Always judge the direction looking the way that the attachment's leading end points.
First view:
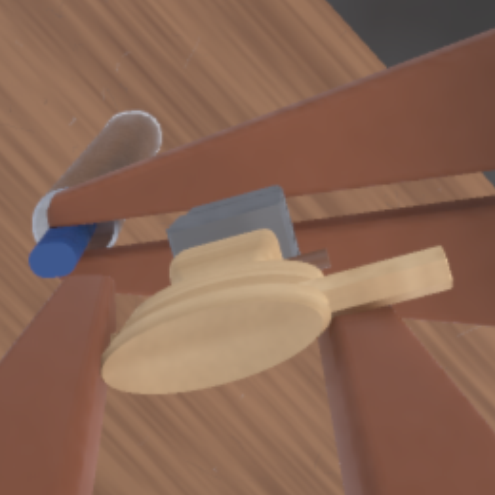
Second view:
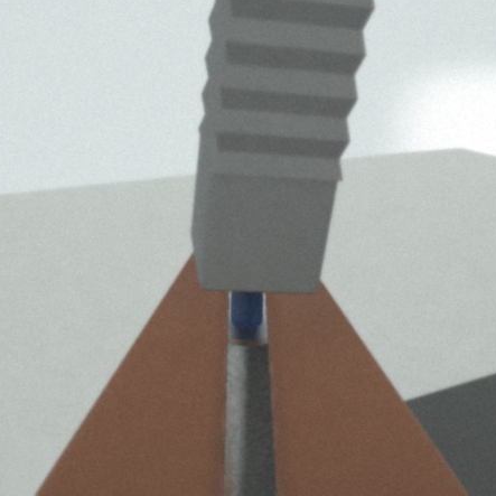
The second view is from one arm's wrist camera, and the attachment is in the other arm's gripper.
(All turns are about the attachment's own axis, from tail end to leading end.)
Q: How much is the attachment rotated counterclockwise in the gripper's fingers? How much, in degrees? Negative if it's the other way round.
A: 16

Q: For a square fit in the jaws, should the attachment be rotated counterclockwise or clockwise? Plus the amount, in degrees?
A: 16 deg clockwise
